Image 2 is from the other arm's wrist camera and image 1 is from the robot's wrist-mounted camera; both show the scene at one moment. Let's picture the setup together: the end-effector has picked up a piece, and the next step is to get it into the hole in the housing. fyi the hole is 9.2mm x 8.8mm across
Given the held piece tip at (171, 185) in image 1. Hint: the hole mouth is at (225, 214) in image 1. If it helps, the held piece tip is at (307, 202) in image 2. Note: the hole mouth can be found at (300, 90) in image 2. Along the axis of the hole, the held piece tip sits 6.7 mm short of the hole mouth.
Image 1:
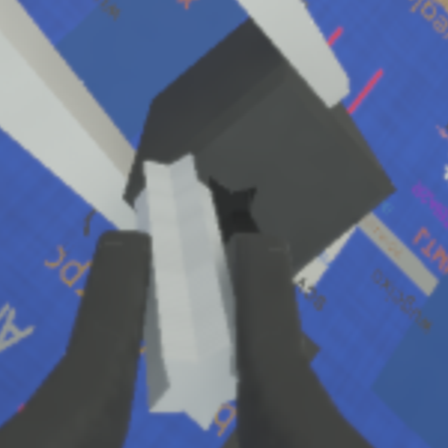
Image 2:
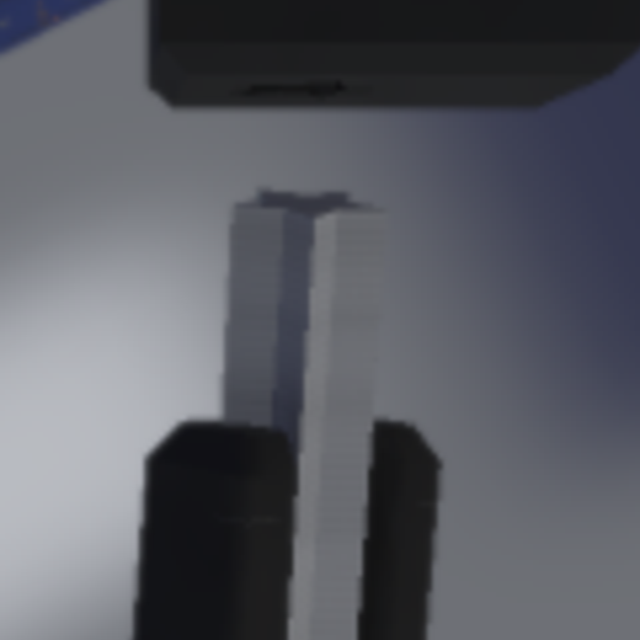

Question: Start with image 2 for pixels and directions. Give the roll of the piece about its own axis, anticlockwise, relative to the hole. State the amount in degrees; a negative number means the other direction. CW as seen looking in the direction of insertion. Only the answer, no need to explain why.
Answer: 19

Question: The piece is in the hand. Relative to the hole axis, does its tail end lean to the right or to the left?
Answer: left

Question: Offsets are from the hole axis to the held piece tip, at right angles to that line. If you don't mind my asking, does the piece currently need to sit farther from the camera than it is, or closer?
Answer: farther

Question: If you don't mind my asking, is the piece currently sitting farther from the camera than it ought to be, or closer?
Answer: closer

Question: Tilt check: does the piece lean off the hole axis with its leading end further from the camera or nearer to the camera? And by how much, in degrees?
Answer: nearer, 13 degrees

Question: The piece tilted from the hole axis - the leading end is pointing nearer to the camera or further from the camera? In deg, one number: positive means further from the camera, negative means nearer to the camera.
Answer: -13
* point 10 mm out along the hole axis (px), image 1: (227, 252)
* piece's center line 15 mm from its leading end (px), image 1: (184, 275)
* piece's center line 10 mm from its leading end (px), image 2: (296, 386)
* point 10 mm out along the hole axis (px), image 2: (299, 269)
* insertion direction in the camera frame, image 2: [0.00, -1.00, -0.04]
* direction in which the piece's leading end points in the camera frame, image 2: [0.03, -0.96, -0.27]
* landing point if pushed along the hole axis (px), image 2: (308, 73)
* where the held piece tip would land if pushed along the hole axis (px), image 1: (174, 164)

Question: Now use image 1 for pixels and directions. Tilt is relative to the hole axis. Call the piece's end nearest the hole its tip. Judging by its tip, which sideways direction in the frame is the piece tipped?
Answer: Left
